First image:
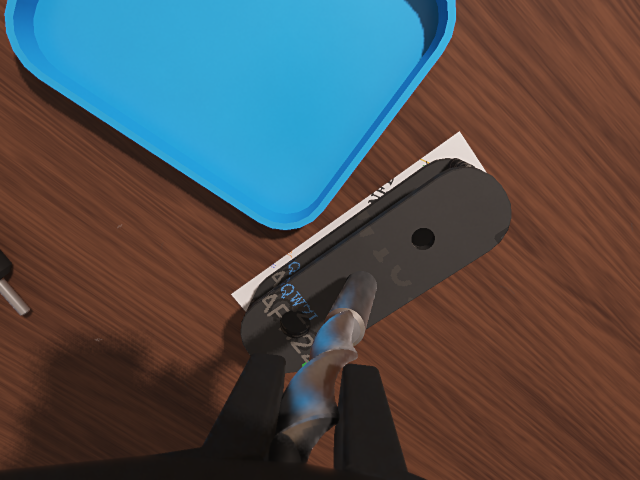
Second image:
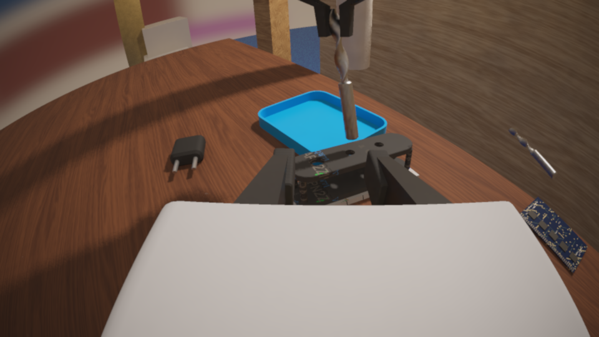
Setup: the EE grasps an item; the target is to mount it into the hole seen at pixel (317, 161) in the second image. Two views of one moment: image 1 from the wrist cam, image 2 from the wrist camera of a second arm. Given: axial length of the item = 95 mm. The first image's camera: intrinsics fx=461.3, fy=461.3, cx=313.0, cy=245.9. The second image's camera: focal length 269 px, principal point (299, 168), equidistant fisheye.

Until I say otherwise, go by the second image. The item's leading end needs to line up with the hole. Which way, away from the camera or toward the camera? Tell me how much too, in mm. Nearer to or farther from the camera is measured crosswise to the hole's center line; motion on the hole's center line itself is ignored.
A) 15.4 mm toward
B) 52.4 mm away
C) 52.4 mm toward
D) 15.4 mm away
A

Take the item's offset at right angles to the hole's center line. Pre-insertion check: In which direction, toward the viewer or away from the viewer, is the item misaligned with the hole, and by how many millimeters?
Away from the viewer, 15.4 mm

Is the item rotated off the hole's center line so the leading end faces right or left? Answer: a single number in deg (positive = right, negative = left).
7

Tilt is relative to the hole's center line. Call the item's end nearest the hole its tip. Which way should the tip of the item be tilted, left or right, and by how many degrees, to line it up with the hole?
Left, 7 degrees

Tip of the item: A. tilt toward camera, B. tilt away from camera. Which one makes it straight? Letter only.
B

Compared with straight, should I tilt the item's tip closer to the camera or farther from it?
Farther from the camera.
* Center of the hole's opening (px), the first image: (295, 324)
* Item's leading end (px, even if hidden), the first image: (361, 285)
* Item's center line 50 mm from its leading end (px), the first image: (338, 340)
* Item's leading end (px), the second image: (352, 138)
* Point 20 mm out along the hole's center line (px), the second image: (315, 136)
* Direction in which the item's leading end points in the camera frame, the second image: [0.18, 0.90, 0.39]
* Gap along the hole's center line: 10.2 mm
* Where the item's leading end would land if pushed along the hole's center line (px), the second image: (352, 150)
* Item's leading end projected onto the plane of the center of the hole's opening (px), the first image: (360, 274)
